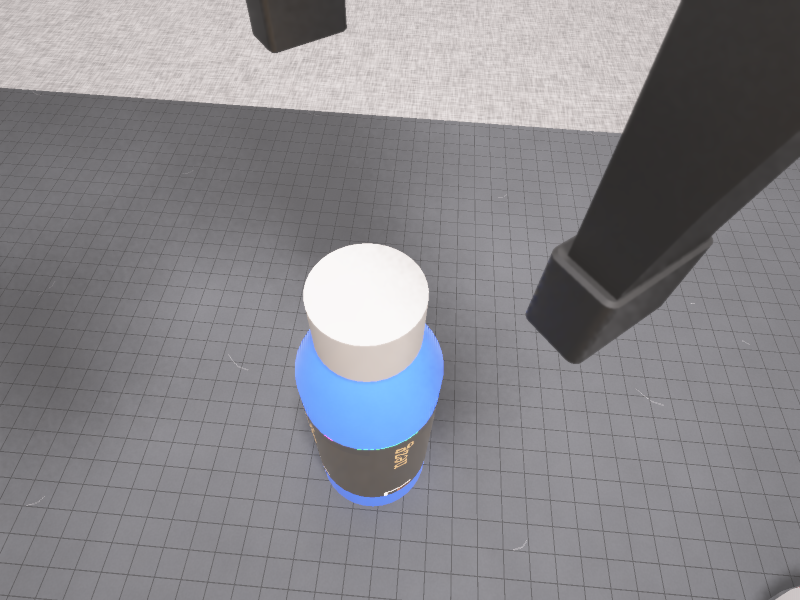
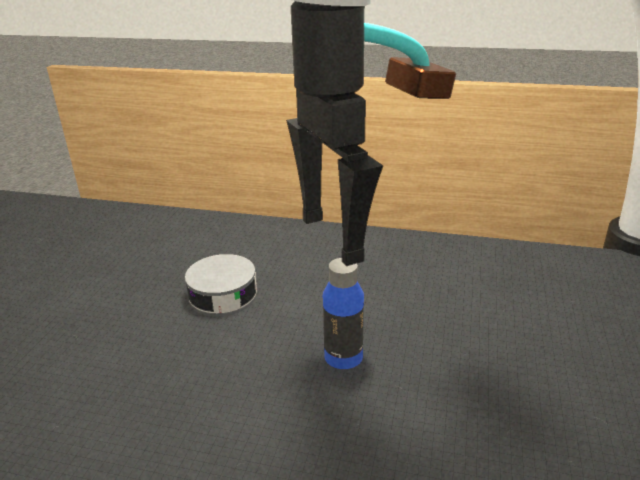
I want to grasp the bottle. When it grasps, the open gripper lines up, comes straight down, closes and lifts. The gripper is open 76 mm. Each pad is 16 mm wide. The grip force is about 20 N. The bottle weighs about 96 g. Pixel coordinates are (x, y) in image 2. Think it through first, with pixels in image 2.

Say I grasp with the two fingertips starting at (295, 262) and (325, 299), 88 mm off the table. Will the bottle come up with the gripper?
Way in: a finger hits the bottle at (334, 297).
Answer: No.
